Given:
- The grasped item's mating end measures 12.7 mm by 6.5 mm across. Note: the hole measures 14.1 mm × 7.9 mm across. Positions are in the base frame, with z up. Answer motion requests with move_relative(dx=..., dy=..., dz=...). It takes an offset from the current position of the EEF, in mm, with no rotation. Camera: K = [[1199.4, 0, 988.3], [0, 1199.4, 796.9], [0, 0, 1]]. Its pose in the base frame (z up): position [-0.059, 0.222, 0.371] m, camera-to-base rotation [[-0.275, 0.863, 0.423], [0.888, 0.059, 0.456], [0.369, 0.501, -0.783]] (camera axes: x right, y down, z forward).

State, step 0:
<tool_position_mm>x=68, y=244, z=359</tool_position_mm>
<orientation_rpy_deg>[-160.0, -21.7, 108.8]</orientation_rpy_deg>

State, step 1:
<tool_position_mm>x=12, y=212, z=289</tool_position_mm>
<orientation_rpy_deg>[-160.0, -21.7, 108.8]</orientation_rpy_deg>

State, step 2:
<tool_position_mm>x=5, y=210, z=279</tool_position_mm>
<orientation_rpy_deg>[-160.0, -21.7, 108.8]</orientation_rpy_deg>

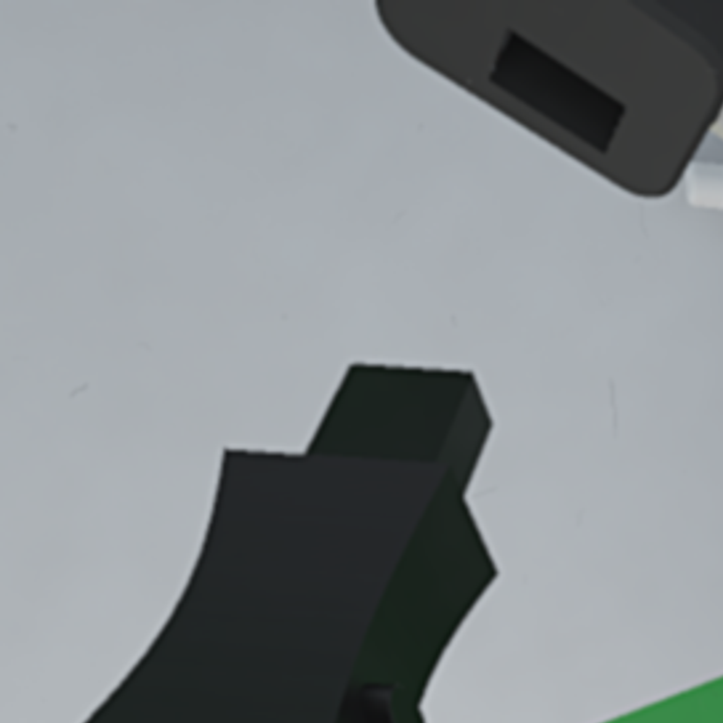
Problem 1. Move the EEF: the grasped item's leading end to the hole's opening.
move_relative(dx=-30, dy=12, dz=-27)

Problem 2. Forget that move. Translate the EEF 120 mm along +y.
move_relative(dx=0, dy=120, dz=0)

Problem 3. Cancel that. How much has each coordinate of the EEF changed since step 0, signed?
x=-63, y=-34, z=-80
